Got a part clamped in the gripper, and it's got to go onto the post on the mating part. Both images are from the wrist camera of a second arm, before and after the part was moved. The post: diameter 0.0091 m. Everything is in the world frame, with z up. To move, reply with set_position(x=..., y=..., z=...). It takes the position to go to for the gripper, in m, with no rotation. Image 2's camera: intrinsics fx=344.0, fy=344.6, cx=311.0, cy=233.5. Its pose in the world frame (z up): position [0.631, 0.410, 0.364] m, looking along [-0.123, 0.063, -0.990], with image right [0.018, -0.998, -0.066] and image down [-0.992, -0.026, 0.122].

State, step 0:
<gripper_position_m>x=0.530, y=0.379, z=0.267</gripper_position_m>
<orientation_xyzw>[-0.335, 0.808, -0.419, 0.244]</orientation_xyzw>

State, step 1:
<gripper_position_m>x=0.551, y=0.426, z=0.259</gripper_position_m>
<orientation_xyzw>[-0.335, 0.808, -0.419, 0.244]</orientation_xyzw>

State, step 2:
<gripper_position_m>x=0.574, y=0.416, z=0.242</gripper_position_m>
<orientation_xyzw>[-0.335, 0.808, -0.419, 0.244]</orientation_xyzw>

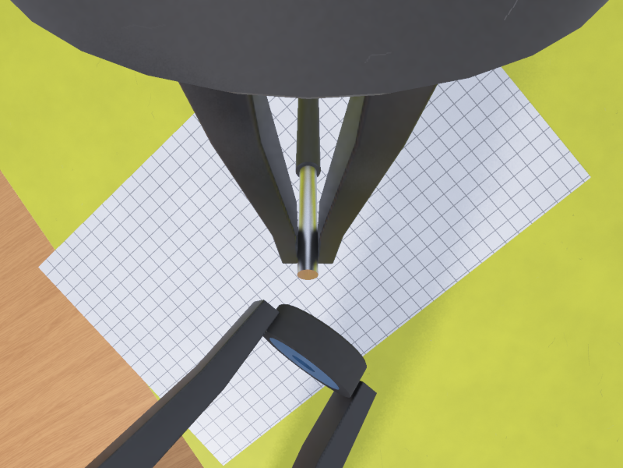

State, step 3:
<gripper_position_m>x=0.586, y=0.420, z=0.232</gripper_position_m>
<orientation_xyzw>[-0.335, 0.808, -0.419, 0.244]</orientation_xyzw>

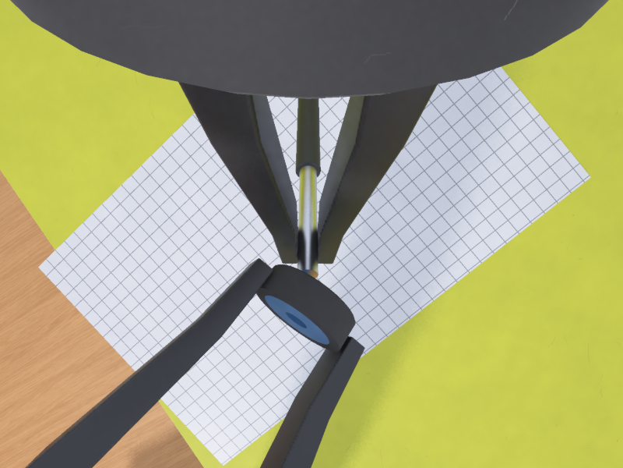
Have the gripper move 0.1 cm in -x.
set_position(x=0.585, y=0.420, z=0.232)
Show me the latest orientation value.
[-0.335, 0.808, -0.419, 0.244]
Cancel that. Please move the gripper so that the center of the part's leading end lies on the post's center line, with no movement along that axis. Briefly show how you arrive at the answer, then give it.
Now at x=0.586, y=0.420, z=0.232
Move by x=-0.002, y=0.003, z=-0.002
x: 0.586 - 0.002 = 0.584
y: 0.420 + 0.003 = 0.423
z: 0.232 - 0.002 = 0.230
Final answer: set_position(x=0.584, y=0.423, z=0.230)
